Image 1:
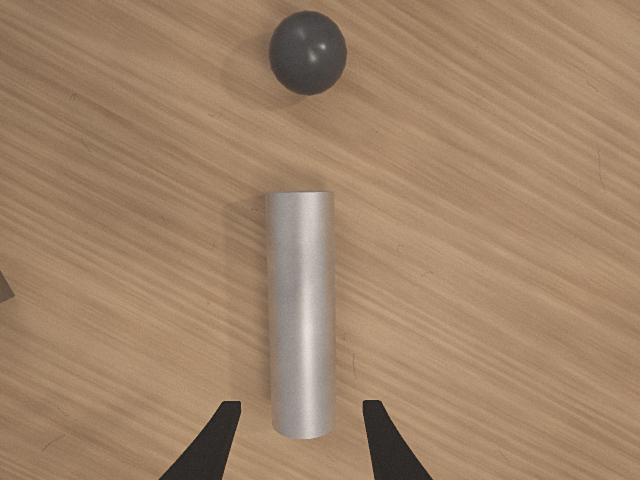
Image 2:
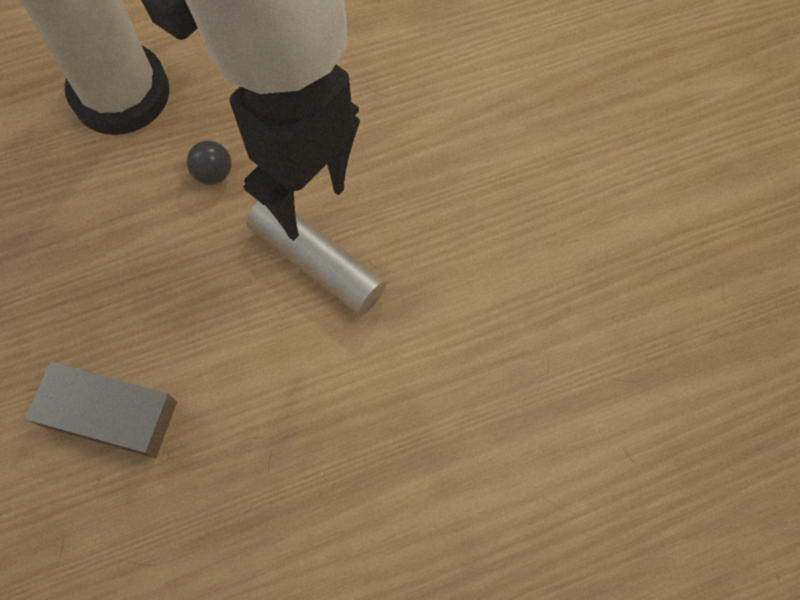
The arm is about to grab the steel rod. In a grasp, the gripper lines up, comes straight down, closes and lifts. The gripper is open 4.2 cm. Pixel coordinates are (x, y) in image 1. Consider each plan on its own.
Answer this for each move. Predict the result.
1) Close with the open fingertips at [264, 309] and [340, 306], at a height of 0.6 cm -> It's held firmly, and lifts cleanly.
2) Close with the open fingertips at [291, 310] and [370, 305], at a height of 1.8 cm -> A finger hits the steel rod on the way in.
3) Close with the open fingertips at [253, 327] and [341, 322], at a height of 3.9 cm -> The fingers miss it, and close on air.
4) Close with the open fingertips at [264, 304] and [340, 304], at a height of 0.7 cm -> It's held firmly, and lifts cleanly.
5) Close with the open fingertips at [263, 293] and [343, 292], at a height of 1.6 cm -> It's held firmly, and lifts cleanly.
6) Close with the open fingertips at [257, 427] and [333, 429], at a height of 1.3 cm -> The fingers miss it, and close on air.
